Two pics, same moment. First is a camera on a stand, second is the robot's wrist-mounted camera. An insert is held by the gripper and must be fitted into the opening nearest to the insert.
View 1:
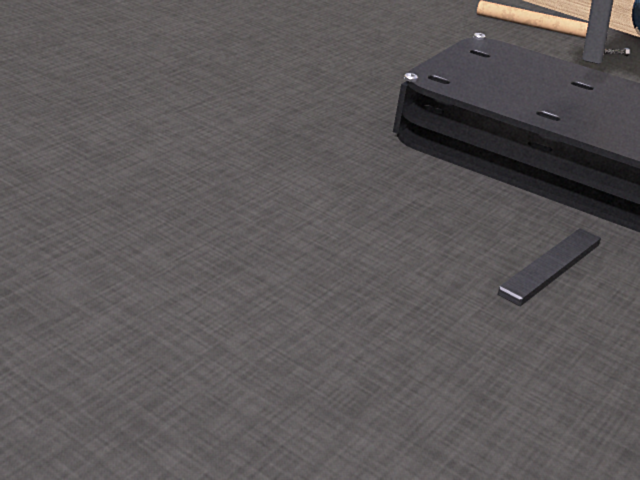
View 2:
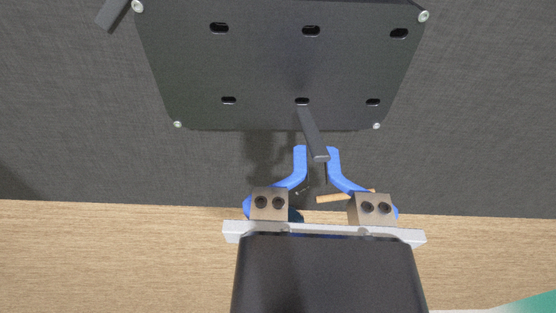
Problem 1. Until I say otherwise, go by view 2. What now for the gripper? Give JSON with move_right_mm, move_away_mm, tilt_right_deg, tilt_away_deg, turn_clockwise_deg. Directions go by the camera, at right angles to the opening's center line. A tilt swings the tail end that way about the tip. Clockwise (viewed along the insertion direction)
{"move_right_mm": 1.1, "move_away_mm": 2.1, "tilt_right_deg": -6, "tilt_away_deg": 7, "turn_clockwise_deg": 0}
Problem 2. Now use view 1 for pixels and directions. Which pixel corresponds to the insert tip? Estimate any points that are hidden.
[592, 61]
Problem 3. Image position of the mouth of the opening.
[582, 85]
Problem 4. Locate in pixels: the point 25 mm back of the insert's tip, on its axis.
[600, 12]
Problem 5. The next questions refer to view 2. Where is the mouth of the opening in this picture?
[302, 101]
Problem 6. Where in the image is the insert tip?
[302, 109]
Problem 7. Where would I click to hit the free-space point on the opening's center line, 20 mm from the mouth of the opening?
[305, 117]
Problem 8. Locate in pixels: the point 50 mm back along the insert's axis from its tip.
[319, 151]
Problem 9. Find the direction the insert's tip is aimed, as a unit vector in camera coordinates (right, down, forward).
[-0.11, -0.61, 0.78]
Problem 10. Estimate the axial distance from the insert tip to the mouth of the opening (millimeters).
13.8 mm
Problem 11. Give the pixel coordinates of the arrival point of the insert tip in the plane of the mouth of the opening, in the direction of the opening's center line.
[300, 99]
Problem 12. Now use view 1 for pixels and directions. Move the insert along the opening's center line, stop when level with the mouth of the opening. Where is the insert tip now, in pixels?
[584, 87]
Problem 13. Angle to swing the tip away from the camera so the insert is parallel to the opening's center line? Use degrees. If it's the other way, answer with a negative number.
-8
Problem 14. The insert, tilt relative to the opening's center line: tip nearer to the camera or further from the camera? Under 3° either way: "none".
Further
